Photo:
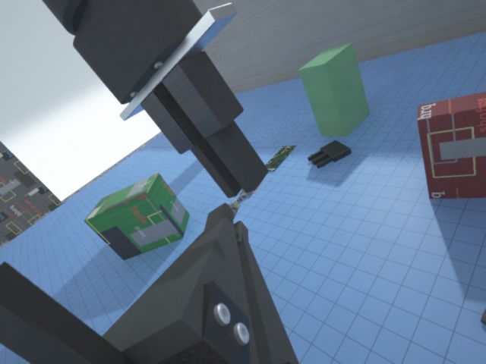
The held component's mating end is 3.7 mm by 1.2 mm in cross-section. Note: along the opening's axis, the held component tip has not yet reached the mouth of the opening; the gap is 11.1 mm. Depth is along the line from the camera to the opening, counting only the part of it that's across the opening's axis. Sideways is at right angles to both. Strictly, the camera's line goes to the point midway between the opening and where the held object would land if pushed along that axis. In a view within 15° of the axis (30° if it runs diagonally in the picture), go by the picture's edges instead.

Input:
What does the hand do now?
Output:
Twist the held component 29° counterclockwise, as seen from its tail end. Shift the held component 4 mm away from the camera. Then push it straight in.

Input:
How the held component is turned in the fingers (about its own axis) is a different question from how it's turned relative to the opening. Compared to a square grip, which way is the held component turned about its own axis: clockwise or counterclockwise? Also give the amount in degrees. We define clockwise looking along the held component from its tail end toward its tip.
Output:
Hard to tell from this view: probably between 38° clockwise and 35° counterclockwise. I'd look again from closer, or from another side.

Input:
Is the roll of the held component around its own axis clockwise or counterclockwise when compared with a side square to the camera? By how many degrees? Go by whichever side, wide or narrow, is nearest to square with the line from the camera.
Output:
Can't tell exactly from this view: somewhere between 9° clockwise and 64° counterclockwise. I'd look again from closer, or from another side.
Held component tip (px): (238, 204)
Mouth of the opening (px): (243, 197)
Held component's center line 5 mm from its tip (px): (234, 209)
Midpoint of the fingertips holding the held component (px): (228, 222)
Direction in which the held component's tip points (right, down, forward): [0.45, -0.62, 0.64]
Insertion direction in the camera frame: [0.46, -0.61, 0.65]
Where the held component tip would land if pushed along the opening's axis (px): (245, 194)
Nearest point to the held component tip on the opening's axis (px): (236, 207)
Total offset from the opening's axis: 4 mm
